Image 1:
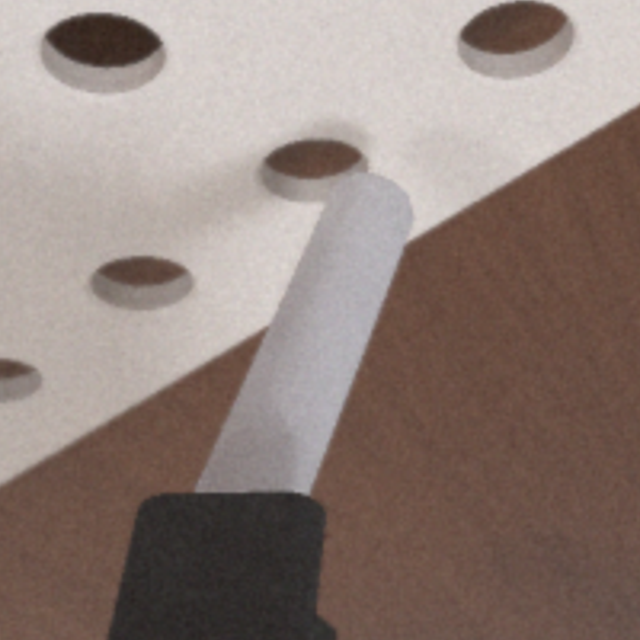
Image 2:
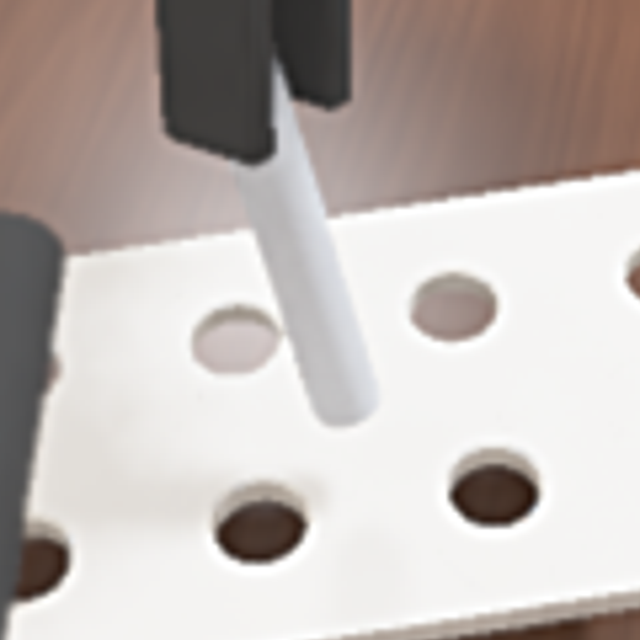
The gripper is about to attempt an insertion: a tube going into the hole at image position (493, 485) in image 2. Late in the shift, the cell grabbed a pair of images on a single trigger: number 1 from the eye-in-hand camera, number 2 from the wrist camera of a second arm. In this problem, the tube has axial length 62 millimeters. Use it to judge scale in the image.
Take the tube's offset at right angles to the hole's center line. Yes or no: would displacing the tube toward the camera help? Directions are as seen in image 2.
Yes
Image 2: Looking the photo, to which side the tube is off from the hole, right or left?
Left
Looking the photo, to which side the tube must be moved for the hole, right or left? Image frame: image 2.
Right
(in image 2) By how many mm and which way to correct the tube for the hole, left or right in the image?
16 mm right
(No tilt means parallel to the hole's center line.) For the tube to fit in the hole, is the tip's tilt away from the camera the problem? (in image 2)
No
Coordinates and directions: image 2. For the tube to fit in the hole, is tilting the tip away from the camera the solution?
Yes
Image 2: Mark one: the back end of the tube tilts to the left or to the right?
left
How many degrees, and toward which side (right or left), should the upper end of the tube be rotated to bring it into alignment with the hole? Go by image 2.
11° to the right
